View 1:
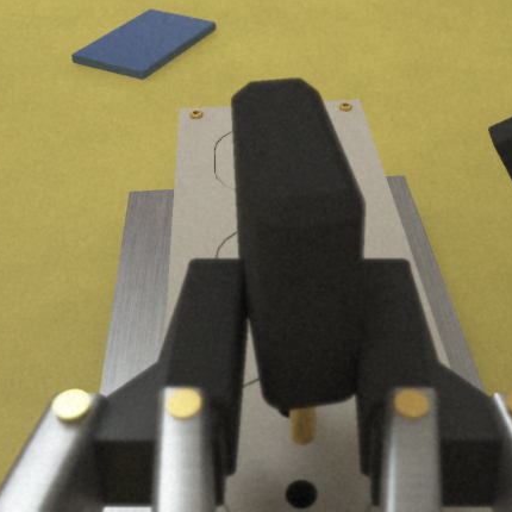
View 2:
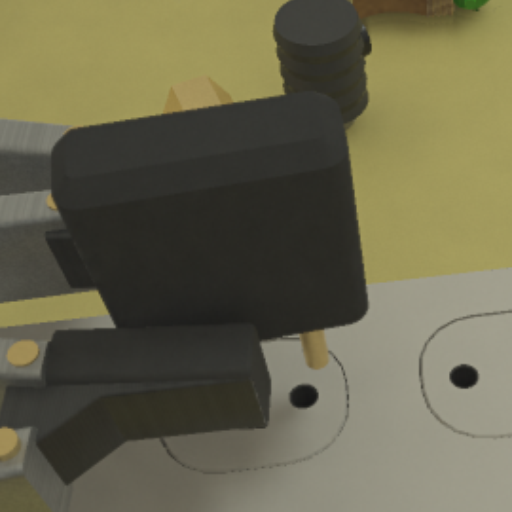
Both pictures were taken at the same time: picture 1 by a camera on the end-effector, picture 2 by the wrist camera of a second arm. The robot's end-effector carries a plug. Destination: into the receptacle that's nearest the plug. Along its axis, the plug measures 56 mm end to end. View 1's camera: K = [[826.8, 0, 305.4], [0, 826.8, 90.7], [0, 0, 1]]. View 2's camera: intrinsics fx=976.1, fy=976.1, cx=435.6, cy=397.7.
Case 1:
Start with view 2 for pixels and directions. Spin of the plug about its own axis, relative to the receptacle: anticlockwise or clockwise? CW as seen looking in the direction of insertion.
Anticlockwise

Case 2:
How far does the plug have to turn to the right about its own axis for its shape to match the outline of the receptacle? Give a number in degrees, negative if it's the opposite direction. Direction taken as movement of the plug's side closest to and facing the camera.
-4

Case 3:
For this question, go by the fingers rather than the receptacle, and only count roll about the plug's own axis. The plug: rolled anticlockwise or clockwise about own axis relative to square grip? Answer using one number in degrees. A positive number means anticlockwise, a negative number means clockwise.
10

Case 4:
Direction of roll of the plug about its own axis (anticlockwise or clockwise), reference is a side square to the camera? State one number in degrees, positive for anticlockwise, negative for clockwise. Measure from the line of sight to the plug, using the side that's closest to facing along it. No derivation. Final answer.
-7
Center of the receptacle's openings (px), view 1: [296, 447]
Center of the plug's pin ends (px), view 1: [293, 393]
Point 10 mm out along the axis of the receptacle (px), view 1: [295, 409]
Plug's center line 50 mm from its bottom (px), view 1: [291, 162]
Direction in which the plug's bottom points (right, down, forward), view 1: [0.00, 0.88, 0.47]
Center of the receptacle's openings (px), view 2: [253, 402]
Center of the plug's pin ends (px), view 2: [265, 370]
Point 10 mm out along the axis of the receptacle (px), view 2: [243, 372]
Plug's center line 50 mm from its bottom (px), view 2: [204, 165]
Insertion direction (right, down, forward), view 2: [0.02, 0.54, 0.84]
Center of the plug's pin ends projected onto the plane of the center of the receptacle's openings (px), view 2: [274, 399]
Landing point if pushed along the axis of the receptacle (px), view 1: [294, 430]

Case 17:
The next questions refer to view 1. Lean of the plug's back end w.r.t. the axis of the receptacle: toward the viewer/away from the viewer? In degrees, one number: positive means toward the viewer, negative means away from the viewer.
0
